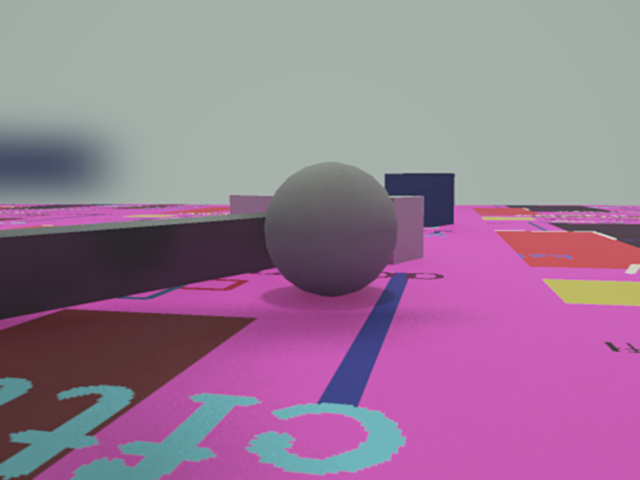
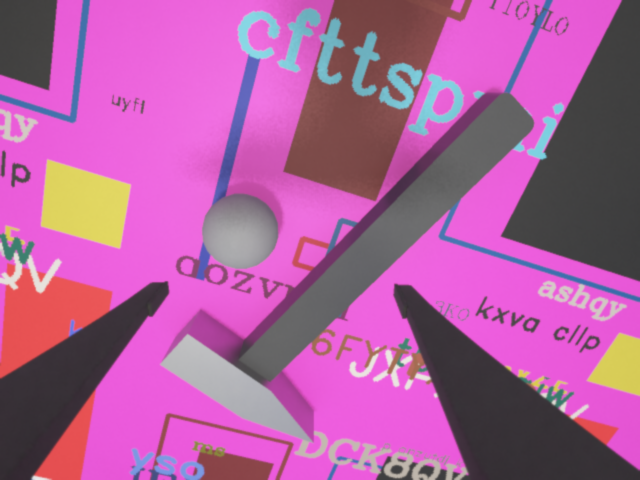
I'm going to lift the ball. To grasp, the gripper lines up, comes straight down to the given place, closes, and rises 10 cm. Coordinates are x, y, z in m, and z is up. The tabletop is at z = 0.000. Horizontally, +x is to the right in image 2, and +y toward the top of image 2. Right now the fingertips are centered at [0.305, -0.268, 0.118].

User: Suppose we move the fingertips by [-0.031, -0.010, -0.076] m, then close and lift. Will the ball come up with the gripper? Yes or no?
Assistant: No

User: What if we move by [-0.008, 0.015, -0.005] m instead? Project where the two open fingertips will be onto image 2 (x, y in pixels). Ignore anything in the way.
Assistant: [143, 240] and [368, 243]

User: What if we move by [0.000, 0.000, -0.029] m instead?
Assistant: [193, 253] and [380, 255]

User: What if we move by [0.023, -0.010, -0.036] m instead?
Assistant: [254, 268] and [429, 270]

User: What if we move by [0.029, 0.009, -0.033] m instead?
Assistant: [265, 229] and [450, 231]

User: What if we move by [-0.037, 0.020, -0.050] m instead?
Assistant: [115, 193] and [289, 196]

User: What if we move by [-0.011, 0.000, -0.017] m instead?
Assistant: [156, 265] and [356, 267]

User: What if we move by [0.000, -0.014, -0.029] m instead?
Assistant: [197, 284] and [378, 286]
